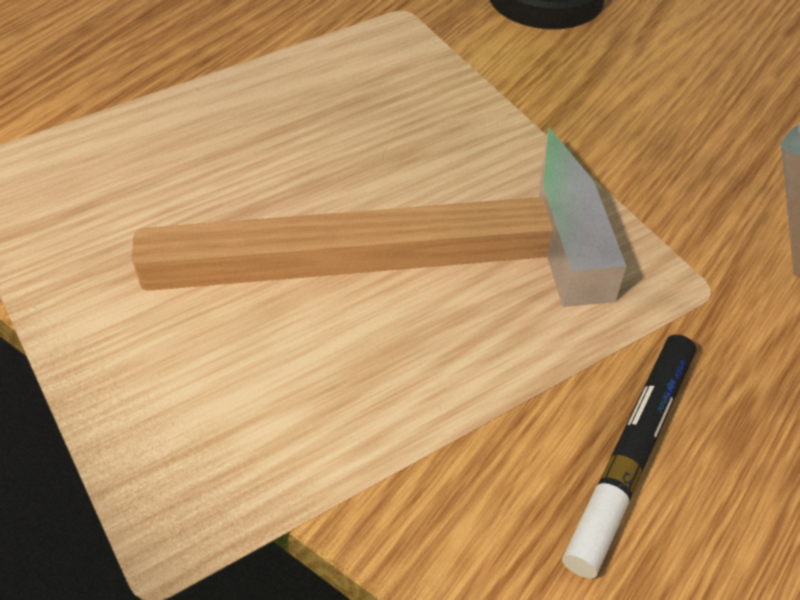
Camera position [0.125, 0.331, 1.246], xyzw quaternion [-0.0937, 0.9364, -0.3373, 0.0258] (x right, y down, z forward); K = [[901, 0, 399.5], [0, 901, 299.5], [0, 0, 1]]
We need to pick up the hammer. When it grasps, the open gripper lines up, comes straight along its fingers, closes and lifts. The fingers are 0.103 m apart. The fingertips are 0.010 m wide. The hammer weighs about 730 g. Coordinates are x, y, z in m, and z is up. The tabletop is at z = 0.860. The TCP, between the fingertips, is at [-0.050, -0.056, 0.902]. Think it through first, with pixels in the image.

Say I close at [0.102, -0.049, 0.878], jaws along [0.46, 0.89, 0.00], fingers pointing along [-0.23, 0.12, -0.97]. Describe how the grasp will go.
Open fingertips: [505, 267] and [601, 168]
Their height above the table: 0.018 m
Way in: clear.
The fingers overlap it by 0.014 m from their tips.
They meet a corner or a slope.
That's too steep for friction to hold.
Answer: It slips out of the fingers as they lift.
